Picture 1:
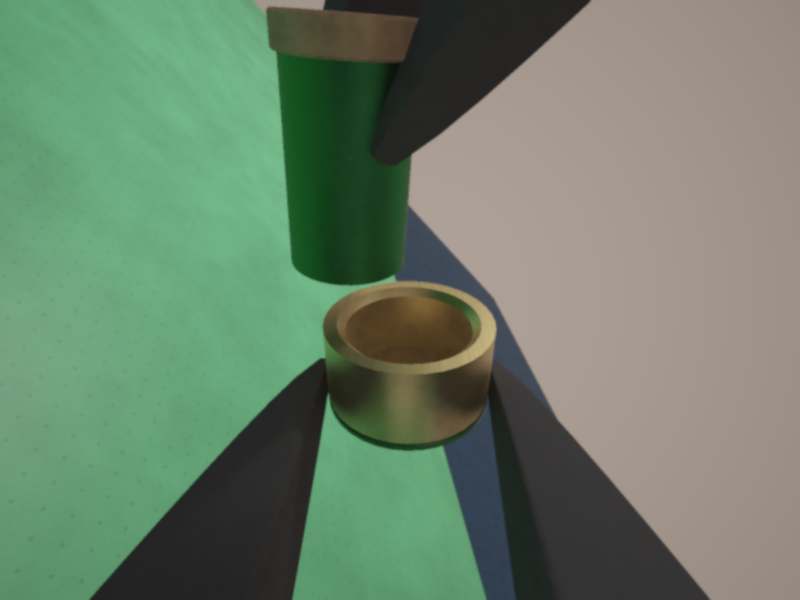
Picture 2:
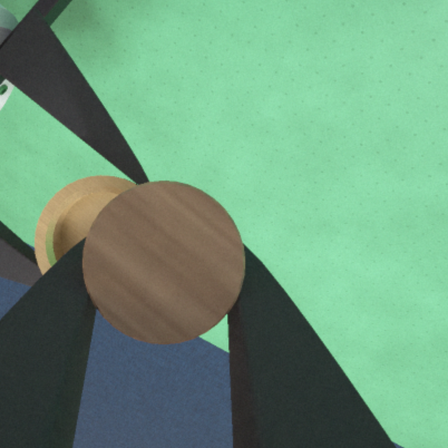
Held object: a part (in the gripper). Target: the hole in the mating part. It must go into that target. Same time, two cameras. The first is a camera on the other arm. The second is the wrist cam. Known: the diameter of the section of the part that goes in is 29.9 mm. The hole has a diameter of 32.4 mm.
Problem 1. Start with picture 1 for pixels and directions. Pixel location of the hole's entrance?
(409, 320)
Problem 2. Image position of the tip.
(348, 257)
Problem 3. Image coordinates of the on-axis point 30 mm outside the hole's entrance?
(411, 205)
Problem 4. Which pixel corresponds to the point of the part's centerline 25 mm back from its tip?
(348, 164)
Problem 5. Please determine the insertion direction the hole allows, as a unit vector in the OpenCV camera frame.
[-0.01, 0.87, 0.49]
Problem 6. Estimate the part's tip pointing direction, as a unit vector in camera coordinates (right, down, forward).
[-0.07, 0.85, 0.53]
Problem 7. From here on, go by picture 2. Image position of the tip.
(168, 231)
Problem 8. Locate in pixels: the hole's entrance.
(101, 241)
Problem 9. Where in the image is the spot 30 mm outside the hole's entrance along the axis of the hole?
(93, 255)
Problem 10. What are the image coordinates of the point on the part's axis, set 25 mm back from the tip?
(166, 242)
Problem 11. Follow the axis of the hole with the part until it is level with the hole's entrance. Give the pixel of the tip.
(166, 228)
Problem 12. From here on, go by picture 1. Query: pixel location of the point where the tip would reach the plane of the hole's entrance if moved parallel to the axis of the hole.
(350, 293)
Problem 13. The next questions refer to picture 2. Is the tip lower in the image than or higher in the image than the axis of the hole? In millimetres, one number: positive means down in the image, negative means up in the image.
-4
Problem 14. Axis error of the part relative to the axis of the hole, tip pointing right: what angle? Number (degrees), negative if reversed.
+4
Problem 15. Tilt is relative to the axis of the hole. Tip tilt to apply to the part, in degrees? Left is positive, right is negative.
+4°
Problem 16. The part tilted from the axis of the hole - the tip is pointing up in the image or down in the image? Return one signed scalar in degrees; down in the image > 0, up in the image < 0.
-1
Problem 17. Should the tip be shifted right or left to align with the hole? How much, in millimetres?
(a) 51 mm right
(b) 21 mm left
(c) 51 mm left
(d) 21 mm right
b
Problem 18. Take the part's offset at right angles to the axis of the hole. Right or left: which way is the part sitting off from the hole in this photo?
right
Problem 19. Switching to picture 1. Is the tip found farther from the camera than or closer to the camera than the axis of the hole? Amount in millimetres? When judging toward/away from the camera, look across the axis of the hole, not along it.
15 mm farther
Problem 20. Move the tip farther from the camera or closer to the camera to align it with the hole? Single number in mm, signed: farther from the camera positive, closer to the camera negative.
-15
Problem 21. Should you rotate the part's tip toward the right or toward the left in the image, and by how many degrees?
Toward the right, 3°
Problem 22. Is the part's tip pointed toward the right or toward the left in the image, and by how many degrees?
Toward the left, 3°
